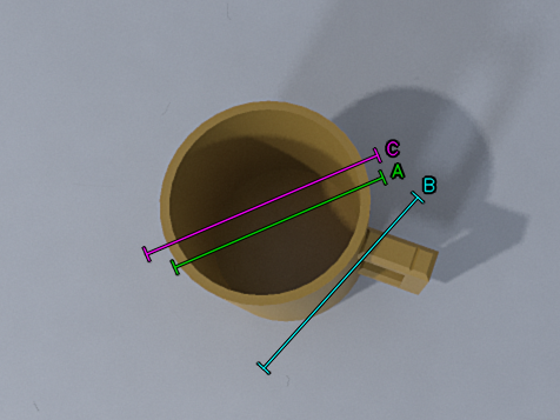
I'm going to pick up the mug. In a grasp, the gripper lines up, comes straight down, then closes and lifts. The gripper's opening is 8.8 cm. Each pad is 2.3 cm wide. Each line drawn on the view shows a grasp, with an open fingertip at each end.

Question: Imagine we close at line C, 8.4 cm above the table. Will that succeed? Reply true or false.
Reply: false
